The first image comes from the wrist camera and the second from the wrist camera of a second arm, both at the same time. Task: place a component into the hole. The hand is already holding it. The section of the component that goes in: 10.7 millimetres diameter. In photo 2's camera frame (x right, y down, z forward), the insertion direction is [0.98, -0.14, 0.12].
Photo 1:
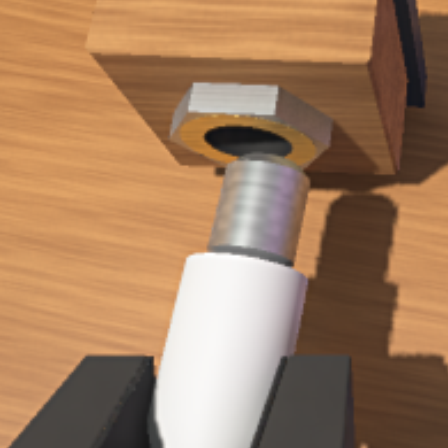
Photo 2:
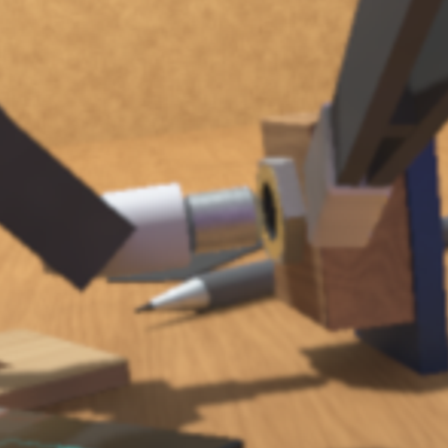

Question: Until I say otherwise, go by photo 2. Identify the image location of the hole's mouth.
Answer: (269, 211)

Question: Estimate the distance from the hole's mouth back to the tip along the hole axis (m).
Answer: 0.0028

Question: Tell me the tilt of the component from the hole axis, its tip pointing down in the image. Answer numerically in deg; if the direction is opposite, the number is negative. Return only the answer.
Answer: -1

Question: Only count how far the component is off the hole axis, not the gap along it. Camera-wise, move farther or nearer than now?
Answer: Farther

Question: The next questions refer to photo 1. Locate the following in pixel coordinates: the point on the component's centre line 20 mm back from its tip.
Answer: (237, 319)

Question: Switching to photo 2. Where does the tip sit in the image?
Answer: (259, 214)

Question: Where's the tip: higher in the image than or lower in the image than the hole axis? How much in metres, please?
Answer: 0.0003 m lower

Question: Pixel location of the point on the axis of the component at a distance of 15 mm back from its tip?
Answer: (176, 226)

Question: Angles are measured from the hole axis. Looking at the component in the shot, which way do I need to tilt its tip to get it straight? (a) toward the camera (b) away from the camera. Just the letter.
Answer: b

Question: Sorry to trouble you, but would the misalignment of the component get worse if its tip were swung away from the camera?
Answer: No

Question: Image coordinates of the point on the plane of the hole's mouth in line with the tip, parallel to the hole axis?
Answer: (274, 213)

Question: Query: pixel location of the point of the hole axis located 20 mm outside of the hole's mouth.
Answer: (161, 225)

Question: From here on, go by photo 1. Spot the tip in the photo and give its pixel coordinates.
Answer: (271, 164)

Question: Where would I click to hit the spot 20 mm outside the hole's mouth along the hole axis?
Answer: (223, 295)

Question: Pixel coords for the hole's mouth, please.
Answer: (248, 143)

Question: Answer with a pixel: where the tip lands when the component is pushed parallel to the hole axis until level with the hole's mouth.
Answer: (274, 143)

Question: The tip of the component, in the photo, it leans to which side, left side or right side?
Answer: right

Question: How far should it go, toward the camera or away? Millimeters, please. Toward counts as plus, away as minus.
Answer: -1.0 mm
